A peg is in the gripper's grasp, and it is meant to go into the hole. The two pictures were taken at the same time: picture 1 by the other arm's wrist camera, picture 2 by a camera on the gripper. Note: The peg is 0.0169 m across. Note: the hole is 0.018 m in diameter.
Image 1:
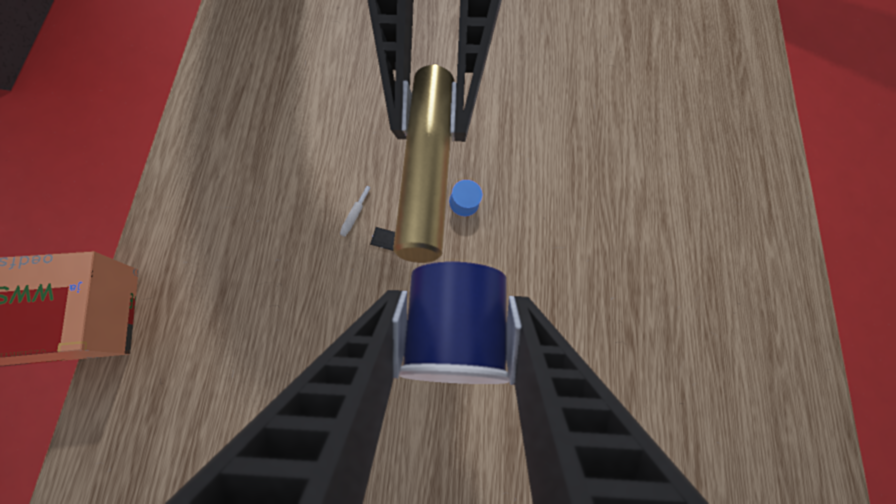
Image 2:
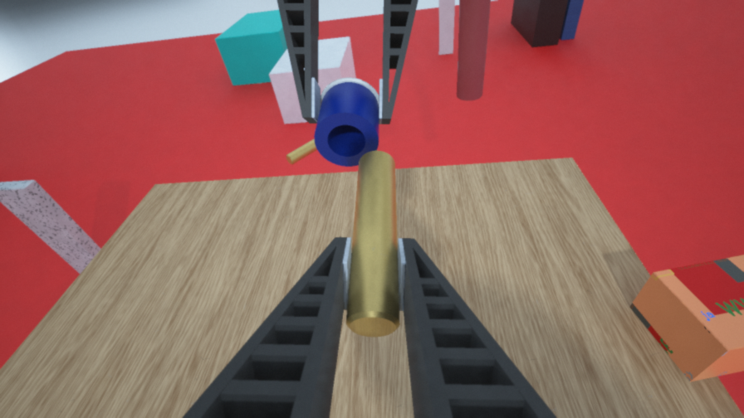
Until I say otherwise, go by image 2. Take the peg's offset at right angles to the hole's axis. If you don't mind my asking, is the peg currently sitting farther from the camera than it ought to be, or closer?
farther
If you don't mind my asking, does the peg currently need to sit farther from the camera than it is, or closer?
closer
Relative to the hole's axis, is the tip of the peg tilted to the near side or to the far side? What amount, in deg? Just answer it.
1° to the near side
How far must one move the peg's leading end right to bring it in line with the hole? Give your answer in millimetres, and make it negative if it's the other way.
-15
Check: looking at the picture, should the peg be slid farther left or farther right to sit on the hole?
Farther left
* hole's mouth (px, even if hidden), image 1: (458, 277)
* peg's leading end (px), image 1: (417, 255)
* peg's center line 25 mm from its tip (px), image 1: (423, 191)
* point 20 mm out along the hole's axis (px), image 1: (461, 221)
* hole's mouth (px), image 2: (346, 141)
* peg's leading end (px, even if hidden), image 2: (376, 163)
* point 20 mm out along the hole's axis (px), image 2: (343, 168)
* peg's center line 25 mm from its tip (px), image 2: (375, 202)
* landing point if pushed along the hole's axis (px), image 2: (377, 151)
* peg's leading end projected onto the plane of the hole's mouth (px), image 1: (415, 280)
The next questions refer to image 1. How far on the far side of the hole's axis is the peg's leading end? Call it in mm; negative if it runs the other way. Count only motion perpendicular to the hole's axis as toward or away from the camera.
7
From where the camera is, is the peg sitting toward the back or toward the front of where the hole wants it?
back
